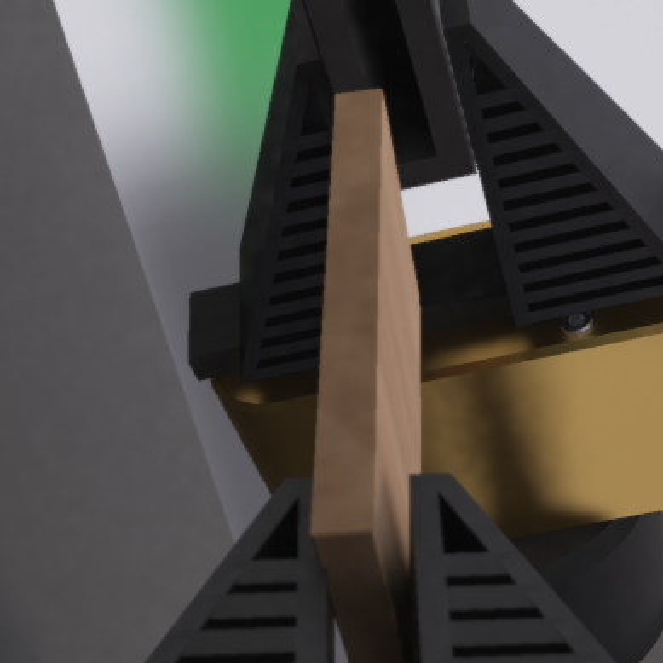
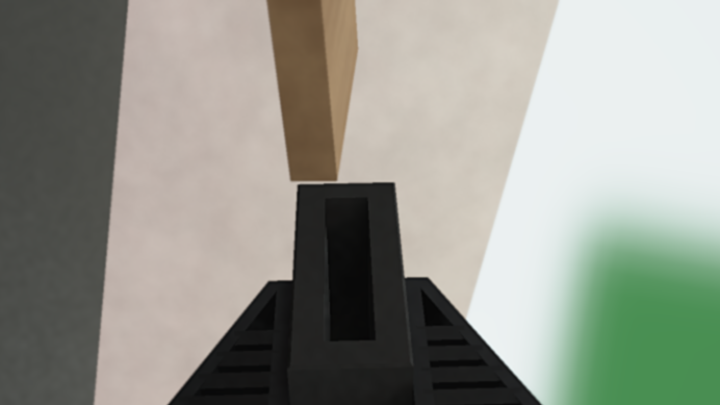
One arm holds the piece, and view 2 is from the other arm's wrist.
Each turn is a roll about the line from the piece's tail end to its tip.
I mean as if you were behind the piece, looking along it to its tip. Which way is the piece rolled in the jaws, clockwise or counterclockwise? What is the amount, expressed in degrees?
Counterclockwise, 7.8 degrees

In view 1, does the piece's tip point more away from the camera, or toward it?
Away
